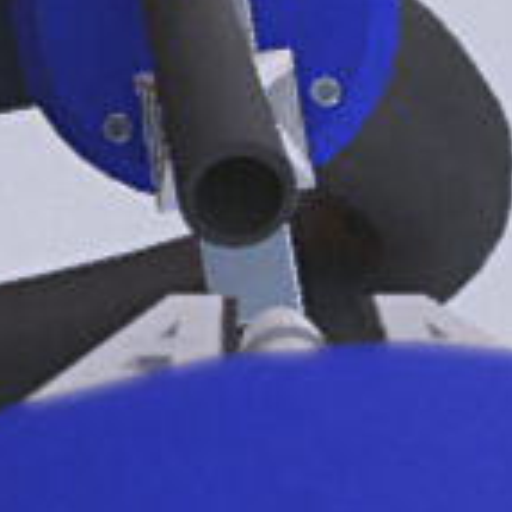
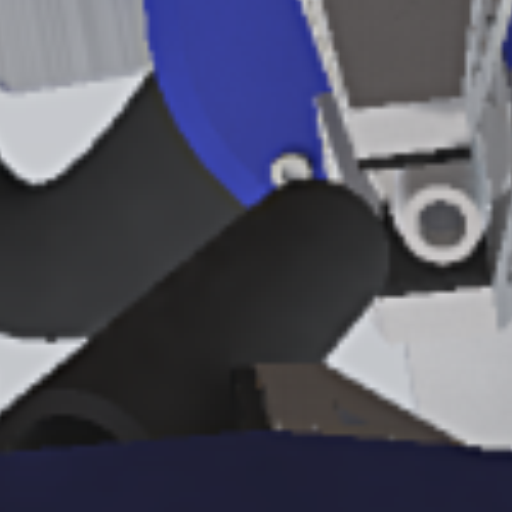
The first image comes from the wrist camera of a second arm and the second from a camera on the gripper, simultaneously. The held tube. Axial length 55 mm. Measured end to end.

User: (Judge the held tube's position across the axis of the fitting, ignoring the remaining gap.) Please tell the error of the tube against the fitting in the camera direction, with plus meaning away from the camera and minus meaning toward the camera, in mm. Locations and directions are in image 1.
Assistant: -10 mm
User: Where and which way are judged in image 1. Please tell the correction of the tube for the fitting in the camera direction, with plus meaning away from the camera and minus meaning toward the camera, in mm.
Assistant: +10 mm
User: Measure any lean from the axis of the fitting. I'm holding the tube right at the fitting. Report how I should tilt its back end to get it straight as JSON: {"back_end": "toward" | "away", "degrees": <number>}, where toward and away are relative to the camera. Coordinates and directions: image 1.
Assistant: {"back_end": "away", "degrees": 11.0}
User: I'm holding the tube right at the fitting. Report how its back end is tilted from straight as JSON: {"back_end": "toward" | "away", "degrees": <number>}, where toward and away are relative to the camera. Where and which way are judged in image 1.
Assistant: {"back_end": "toward", "degrees": 11.0}
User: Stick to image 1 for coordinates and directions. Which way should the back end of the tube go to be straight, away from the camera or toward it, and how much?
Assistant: Away from the camera, 11.0 degrees.
